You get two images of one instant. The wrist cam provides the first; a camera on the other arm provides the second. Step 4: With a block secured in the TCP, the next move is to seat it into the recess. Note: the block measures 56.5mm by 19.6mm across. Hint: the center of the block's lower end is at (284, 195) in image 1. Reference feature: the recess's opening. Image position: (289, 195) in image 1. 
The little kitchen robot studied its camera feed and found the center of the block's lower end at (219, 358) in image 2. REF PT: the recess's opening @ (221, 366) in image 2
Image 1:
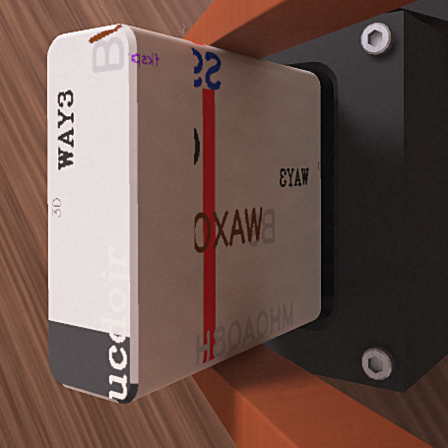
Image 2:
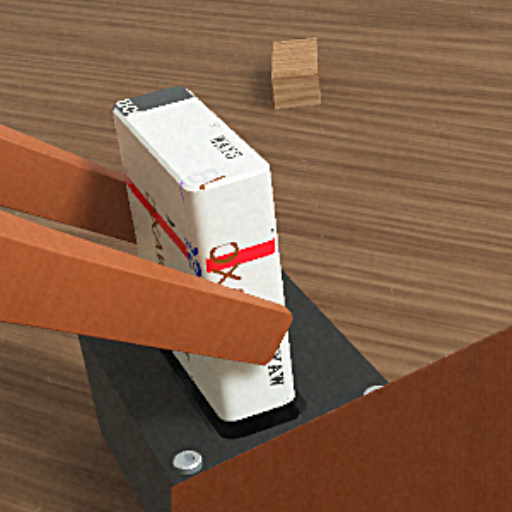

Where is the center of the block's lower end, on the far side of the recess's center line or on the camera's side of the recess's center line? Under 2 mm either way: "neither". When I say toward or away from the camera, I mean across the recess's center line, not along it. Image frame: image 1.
neither

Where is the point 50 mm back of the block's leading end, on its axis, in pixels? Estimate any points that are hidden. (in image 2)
(192, 179)

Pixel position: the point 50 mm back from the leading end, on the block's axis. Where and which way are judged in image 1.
(137, 208)

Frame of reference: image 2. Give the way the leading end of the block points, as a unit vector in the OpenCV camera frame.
[0.12, 0.77, 0.62]

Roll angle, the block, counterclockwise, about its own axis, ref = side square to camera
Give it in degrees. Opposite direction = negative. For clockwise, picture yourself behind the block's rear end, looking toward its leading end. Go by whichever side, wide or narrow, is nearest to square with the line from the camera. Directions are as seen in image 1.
-6

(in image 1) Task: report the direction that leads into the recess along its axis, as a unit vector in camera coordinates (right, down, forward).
[0.58, 0.00, 0.82]

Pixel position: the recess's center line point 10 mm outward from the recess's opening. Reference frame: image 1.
(267, 197)

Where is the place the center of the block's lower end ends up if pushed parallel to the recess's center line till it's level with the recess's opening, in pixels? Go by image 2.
(220, 366)

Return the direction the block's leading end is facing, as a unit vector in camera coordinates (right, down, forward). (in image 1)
[0.58, -0.01, 0.81]

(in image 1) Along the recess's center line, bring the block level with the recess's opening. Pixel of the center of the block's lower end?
(289, 195)

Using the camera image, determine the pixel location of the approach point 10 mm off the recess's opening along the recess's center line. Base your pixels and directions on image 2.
(215, 333)

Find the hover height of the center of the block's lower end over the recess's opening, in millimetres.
2.5 mm

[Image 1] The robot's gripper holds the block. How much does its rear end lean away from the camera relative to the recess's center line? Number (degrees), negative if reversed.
0

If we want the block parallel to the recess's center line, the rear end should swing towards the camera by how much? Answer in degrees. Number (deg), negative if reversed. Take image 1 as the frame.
0

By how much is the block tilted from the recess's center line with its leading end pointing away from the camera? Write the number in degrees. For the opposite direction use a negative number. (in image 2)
0

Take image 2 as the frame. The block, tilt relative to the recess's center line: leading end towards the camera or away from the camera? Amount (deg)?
0°
